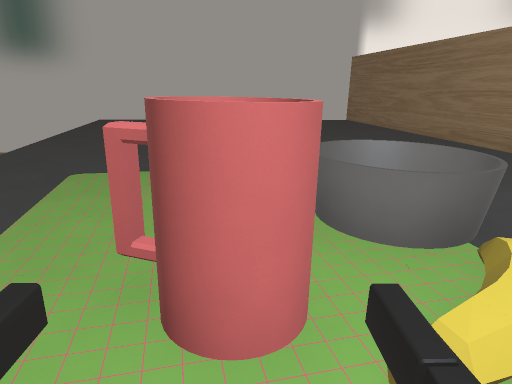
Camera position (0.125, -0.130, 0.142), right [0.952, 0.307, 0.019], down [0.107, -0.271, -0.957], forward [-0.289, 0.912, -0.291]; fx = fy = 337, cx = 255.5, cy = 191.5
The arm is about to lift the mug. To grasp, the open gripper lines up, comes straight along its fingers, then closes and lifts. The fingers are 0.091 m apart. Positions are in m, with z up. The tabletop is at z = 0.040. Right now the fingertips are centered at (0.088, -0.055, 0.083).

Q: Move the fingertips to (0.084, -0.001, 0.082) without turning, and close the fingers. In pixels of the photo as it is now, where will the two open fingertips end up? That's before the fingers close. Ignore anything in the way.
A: (147, 233) and (356, 234)

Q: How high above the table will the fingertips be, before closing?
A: 0.042 m

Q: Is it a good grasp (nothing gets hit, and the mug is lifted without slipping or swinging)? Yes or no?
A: Yes

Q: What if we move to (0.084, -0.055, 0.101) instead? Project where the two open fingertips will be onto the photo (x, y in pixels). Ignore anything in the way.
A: (22, 244) and (357, 245)

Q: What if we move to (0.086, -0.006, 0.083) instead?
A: (145, 234) and (362, 236)
